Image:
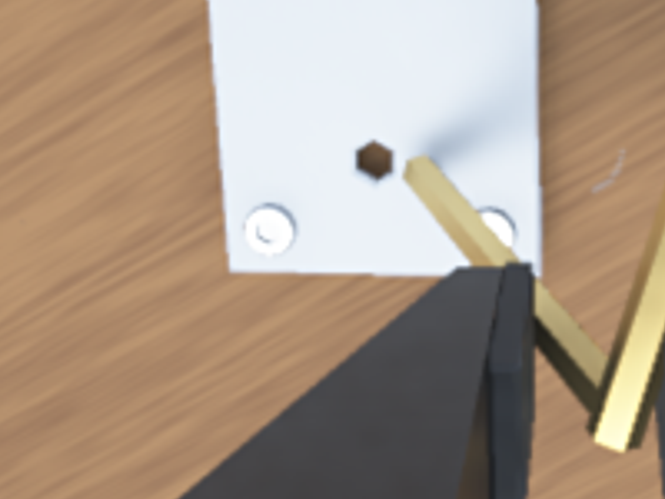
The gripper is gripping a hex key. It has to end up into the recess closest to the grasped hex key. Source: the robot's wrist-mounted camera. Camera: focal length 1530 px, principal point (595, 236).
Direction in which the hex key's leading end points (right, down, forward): [-0.33, -0.30, 0.90]
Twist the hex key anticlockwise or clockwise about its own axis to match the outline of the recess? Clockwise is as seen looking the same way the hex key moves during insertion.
Anticlockwise
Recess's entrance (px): (374, 162)
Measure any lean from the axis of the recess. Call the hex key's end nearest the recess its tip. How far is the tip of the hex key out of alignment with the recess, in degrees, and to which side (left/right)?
23 degrees, left
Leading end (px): (419, 171)
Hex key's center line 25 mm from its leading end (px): (477, 240)
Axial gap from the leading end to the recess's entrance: 2.3 mm
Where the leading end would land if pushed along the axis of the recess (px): (422, 166)
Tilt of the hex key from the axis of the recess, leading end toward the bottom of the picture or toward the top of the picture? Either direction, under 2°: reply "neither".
neither
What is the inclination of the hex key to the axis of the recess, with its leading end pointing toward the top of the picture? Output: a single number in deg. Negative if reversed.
1
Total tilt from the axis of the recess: 23°
